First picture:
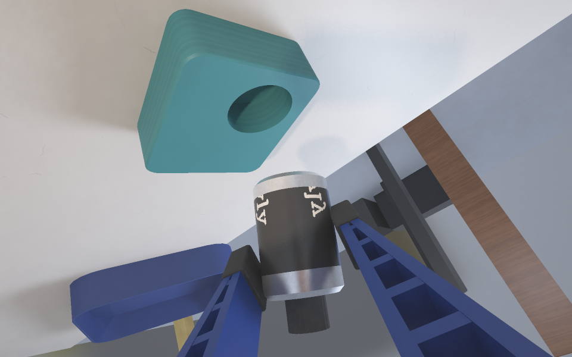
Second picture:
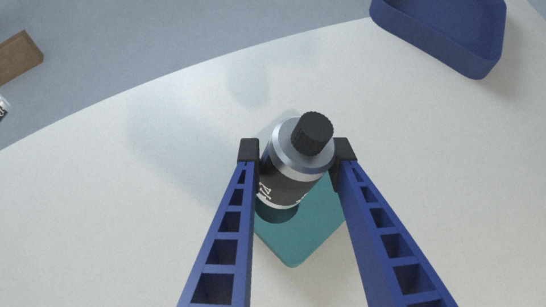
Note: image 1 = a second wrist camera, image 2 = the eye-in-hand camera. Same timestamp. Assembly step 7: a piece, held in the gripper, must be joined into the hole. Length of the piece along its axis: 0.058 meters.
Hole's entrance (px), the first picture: (260, 110)
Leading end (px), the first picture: (289, 181)
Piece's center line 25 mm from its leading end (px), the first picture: (297, 241)
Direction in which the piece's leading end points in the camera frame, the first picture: [-0.13, -0.95, 0.29]
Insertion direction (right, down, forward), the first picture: [-0.35, -0.83, 0.44]
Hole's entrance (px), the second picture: (276, 200)
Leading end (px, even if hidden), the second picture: (278, 184)
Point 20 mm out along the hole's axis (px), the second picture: (276, 192)
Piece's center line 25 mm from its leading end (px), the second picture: (292, 163)
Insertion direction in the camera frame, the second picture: [0.00, 0.41, 0.91]
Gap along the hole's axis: 41.5 mm
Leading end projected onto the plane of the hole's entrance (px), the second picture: (277, 203)
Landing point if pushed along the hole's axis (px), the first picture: (258, 109)
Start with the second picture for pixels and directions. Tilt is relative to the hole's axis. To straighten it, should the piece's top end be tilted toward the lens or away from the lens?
Toward the lens, 8 degrees.
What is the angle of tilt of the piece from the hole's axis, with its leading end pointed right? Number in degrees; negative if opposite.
-15
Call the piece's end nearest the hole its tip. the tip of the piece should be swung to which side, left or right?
right
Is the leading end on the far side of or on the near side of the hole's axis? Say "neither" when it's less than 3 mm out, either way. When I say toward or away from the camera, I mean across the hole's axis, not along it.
neither
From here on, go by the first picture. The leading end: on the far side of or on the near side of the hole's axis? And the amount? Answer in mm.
2.0 mm to the near side
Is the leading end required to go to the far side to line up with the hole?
Yes
